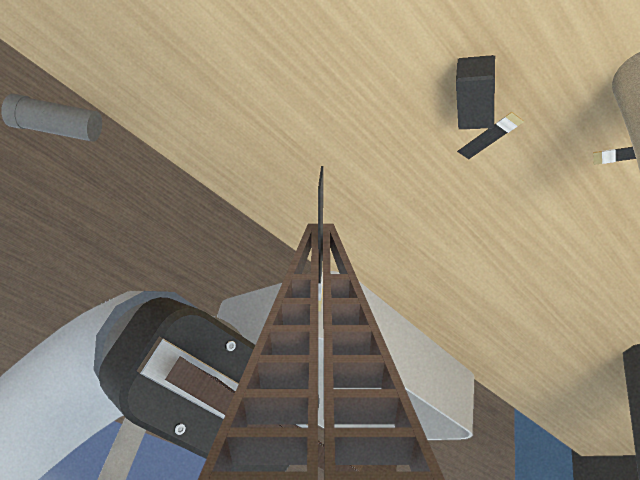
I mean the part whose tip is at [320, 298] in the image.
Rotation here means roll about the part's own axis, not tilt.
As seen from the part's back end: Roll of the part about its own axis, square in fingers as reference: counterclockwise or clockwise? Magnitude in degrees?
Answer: 4° clockwise
